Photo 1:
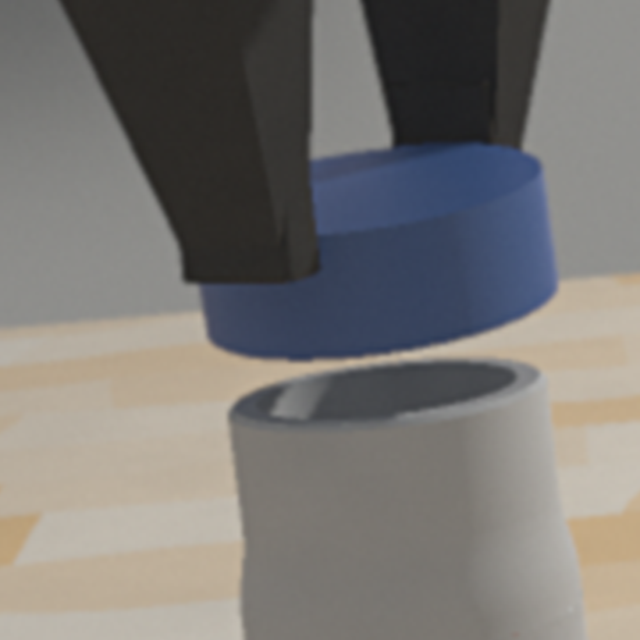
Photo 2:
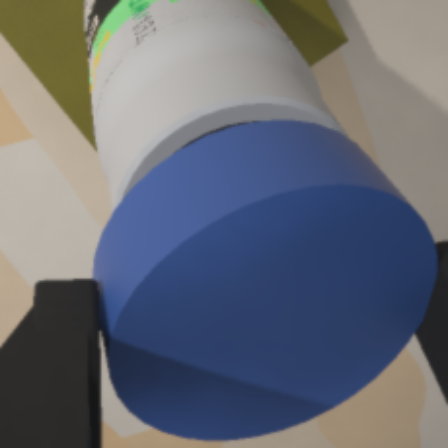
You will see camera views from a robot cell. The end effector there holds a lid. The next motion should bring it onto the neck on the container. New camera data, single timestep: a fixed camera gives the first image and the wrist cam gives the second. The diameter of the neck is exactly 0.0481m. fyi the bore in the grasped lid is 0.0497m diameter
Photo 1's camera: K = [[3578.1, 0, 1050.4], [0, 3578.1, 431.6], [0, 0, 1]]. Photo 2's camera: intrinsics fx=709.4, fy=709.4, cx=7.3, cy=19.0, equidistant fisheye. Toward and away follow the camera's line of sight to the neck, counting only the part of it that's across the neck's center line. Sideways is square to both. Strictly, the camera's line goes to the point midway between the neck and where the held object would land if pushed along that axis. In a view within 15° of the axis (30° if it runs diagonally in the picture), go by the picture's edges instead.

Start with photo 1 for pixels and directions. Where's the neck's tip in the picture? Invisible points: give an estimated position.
(387, 389)

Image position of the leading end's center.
(384, 309)

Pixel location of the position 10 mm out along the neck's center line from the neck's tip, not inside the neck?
(380, 324)

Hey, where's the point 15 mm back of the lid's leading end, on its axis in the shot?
(368, 213)

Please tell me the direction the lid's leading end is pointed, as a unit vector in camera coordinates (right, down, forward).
[0.09, 0.95, 0.31]

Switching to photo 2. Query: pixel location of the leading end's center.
(246, 257)

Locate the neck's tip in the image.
(242, 214)

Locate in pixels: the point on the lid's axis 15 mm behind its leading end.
(274, 315)

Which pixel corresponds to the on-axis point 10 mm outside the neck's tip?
(254, 248)

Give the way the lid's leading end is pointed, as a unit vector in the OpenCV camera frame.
[-0.02, -0.34, 0.94]

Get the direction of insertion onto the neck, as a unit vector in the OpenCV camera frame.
[0.07, -0.35, 0.93]

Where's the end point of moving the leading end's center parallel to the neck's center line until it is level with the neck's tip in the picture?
(232, 215)

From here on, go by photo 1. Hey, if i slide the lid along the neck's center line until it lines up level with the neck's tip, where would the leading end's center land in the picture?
(393, 386)

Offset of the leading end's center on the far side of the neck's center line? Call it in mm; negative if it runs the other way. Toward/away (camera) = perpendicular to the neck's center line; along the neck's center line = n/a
1.7

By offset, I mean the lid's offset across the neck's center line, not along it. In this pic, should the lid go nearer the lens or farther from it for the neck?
Nearer

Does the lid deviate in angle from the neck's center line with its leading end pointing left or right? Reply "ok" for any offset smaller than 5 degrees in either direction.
ok

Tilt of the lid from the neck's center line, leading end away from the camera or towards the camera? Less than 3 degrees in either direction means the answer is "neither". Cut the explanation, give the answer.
Away

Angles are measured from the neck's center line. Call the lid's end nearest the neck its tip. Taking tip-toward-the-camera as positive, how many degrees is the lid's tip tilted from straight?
-5 degrees

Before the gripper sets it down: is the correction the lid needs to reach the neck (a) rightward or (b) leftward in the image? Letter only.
b
